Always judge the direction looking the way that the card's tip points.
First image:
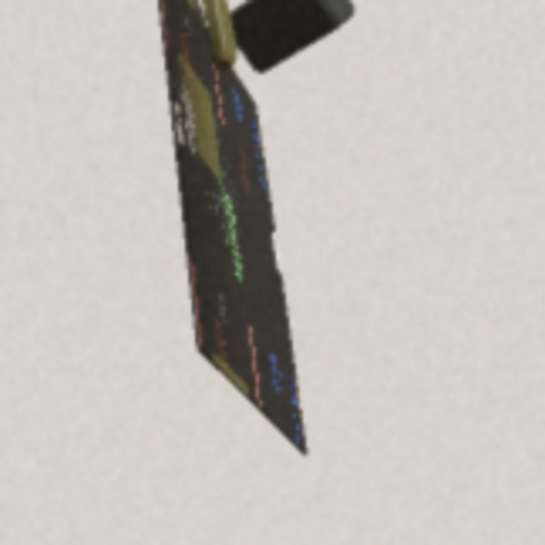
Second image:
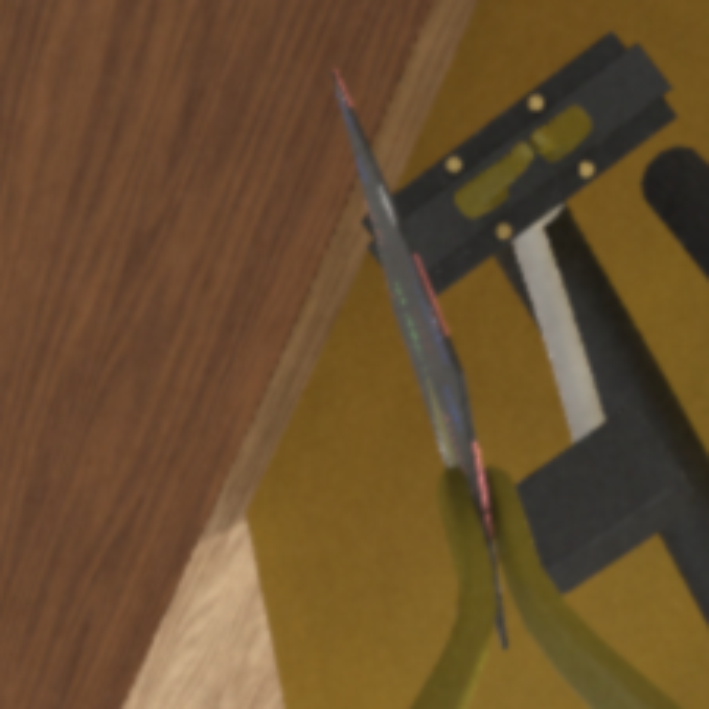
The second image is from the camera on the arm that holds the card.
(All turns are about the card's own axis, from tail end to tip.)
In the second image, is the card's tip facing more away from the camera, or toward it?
away
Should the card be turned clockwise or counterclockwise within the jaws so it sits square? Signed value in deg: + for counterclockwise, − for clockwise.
-19
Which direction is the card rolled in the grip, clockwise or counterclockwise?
counterclockwise
